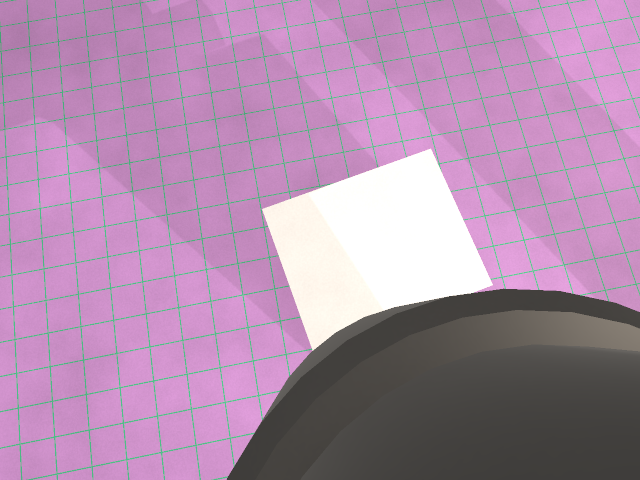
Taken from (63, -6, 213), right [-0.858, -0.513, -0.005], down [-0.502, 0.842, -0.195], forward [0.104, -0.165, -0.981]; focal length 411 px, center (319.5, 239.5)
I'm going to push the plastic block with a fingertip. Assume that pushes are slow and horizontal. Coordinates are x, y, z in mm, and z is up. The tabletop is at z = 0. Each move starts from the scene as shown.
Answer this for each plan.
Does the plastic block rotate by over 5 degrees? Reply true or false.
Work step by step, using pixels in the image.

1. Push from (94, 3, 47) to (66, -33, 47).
Center of mass: (367, 257)
Path: (243, 299) to (350, 260)
The line of the push goes through the center of mass.
That leaves almost no lever to turn it.
Answer: false

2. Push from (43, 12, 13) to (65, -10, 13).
Center of mass: (367, 257)
Path: (338, 378) to (321, 313)
Looking along the push, its line passes 26 mm left of the center of mass.
Pushing on the left turns it clockwise.
Answer: true
